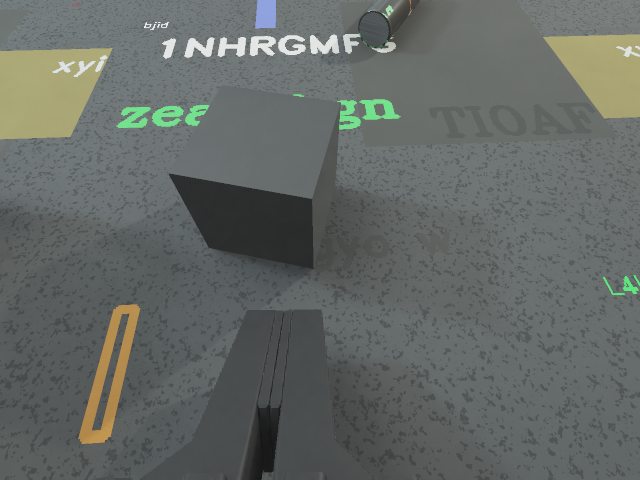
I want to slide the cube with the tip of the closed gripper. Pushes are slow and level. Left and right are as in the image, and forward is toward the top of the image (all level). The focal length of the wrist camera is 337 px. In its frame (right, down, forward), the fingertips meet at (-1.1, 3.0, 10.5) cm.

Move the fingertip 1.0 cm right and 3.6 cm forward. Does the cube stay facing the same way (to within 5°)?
No.
